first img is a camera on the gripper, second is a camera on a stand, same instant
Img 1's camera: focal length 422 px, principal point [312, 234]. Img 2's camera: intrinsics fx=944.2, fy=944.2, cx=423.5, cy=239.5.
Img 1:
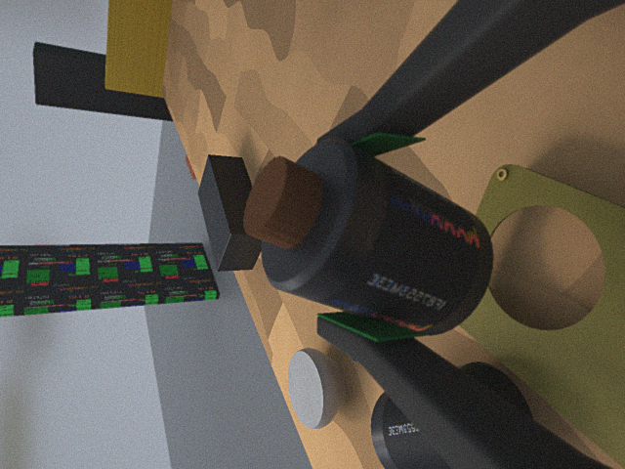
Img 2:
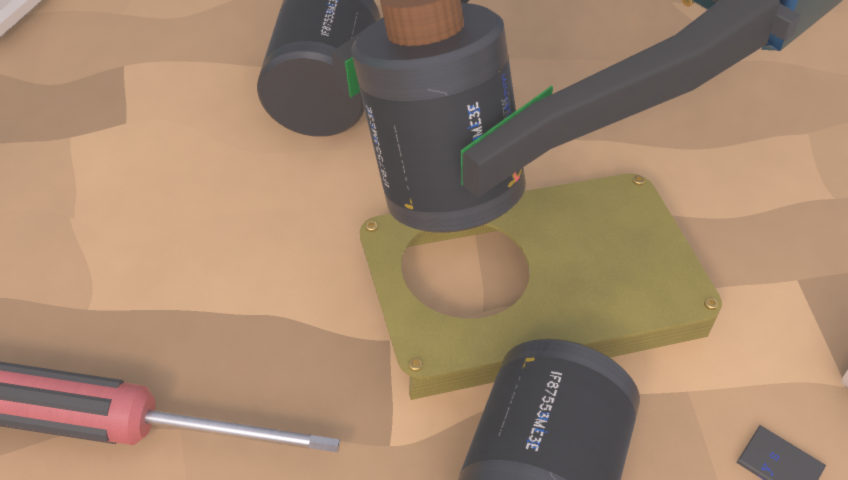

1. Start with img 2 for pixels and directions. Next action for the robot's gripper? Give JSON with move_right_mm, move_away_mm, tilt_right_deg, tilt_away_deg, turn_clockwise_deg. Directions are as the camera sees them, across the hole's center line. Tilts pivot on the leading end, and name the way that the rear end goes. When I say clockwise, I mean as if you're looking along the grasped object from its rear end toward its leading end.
{"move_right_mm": 6.1, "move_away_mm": 7.0, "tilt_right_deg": 14, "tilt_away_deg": -14, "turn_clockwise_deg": 0}
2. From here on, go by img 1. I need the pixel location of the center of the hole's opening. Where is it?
[536, 267]
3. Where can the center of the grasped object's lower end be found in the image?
[437, 270]
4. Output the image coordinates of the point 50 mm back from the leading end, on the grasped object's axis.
[329, 223]
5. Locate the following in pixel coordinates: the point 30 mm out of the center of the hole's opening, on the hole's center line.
[486, 270]
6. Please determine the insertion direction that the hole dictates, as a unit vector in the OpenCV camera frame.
[0.87, 0.00, 0.50]
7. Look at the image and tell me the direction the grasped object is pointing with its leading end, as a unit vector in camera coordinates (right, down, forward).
[0.81, 0.33, 0.48]
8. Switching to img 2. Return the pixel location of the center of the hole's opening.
[465, 266]
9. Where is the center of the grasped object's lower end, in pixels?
[456, 196]
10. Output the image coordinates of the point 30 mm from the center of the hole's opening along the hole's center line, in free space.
[472, 213]
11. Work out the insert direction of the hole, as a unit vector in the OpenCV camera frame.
[-0.05, 0.66, 0.75]
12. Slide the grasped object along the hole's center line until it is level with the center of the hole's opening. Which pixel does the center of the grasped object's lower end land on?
[448, 278]
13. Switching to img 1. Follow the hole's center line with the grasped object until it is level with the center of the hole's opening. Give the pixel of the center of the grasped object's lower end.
[515, 265]
